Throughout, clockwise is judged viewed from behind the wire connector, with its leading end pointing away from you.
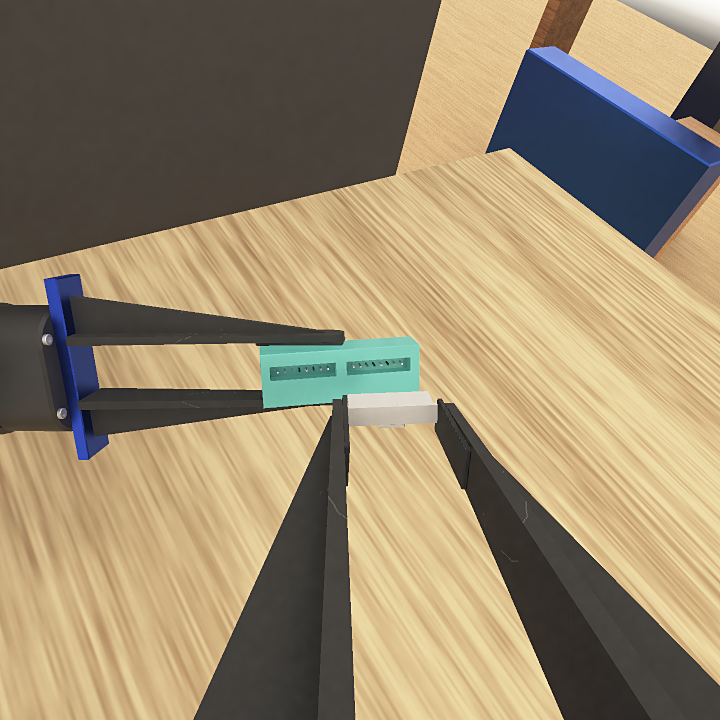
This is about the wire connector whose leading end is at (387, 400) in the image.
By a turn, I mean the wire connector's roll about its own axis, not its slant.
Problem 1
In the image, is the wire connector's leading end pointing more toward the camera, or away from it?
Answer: away
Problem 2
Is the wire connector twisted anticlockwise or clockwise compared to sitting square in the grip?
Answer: anticlockwise
